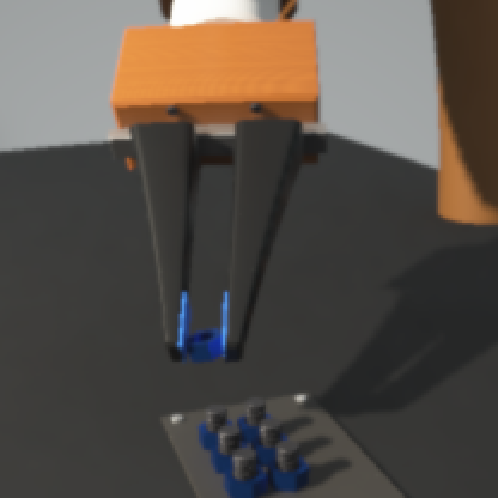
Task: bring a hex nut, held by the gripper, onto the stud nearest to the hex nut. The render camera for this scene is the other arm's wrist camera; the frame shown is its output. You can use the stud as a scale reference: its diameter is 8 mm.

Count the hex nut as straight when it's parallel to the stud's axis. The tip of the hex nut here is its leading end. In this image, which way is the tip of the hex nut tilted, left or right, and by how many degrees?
Right, 12 degrees
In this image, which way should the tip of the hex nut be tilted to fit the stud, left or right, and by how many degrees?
Left, 12 degrees
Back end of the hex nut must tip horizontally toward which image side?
Right
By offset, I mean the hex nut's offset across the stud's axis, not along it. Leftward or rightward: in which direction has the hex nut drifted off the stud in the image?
Leftward
